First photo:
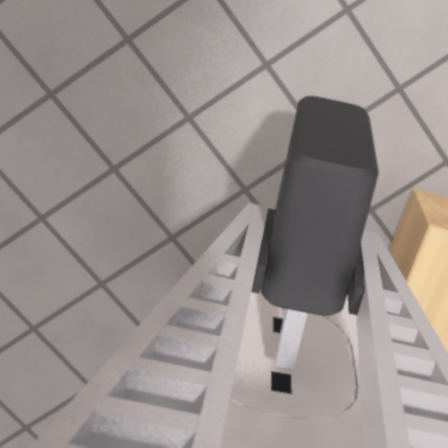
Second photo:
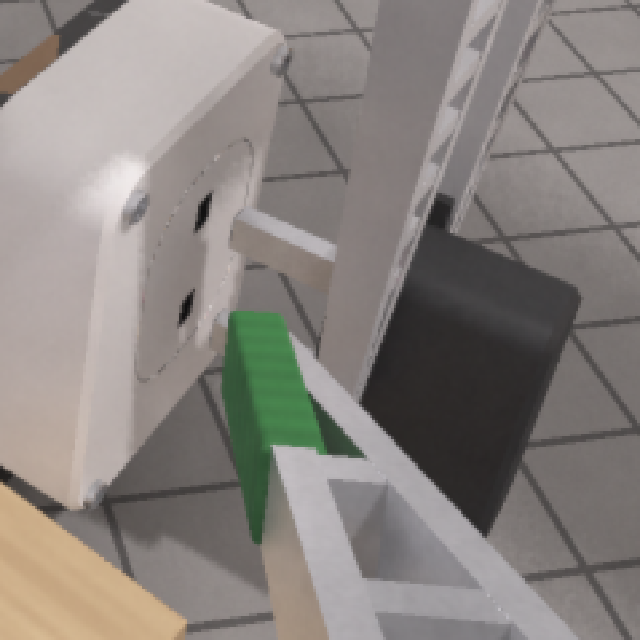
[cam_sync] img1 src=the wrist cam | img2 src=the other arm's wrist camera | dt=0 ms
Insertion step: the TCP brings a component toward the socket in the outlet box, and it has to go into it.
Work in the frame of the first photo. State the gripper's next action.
Roll the component 3 degrees anticlockwise, as seen from its tail end. Then slide it straight in.
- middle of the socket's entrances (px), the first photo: [281, 352]
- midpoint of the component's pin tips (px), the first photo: [287, 331]
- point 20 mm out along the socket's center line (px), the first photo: [302, 276]
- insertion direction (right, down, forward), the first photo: [-0.25, 0.92, 0.32]
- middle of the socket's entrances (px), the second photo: [194, 261]
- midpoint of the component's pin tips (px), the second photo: [224, 277]
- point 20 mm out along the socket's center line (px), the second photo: [305, 319]
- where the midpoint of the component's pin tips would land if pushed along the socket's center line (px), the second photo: [194, 261]
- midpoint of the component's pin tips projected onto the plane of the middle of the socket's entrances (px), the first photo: [282, 352]

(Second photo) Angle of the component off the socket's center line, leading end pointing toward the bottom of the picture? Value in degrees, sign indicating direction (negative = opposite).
2

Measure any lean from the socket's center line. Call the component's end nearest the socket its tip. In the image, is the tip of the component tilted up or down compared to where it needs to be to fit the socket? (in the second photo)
down
